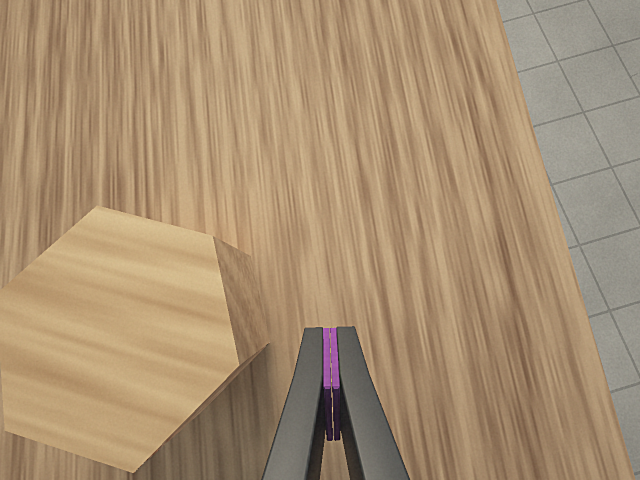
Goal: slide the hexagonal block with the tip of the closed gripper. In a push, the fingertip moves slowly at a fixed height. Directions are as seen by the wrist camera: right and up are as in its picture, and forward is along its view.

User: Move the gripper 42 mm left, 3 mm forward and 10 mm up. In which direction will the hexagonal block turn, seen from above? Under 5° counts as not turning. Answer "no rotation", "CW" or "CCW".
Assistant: no rotation
